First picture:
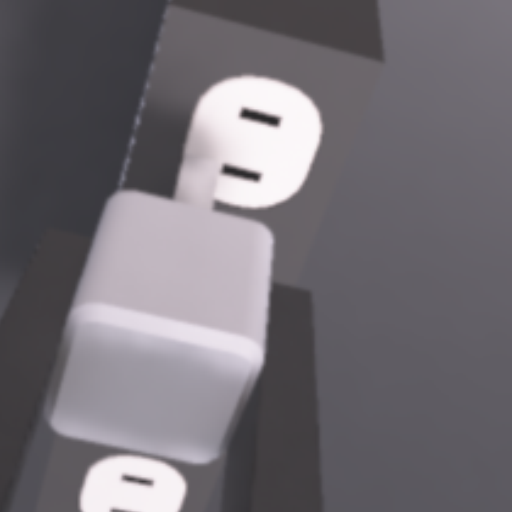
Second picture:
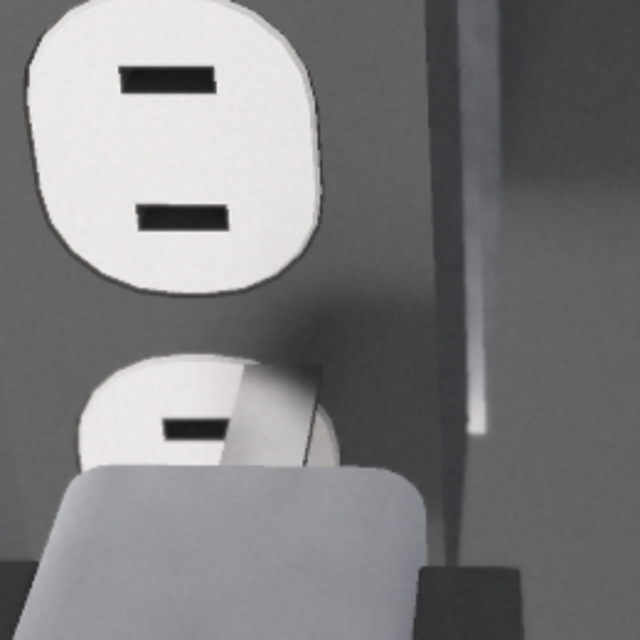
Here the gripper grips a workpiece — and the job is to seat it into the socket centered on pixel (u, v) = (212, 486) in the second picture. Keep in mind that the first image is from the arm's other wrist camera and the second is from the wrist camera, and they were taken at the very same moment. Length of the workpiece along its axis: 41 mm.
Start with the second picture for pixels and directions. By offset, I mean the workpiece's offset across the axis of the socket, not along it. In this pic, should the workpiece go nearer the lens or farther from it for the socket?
Farther

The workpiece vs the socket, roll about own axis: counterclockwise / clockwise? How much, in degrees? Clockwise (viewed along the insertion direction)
1° clockwise

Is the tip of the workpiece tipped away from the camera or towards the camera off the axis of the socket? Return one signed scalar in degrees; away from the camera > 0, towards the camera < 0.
0

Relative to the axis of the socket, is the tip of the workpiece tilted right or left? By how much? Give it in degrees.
0°

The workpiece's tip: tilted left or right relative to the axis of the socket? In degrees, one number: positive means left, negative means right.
0

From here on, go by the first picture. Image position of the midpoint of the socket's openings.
(250, 145)

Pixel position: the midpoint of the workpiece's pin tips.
(192, 187)

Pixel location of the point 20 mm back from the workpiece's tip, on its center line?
(174, 274)

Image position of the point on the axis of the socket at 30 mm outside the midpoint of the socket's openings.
(234, 276)

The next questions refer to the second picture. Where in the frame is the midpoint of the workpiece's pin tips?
(288, 429)

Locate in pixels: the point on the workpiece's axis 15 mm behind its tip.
(260, 564)

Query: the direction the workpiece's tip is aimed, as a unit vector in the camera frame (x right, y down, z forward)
[0.01, -0.43, 0.90]

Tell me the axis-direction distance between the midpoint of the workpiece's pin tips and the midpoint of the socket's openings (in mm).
3.3

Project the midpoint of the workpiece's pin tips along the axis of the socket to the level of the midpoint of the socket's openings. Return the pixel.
(294, 403)

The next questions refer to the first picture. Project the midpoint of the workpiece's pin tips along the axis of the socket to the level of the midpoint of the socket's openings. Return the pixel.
(195, 175)
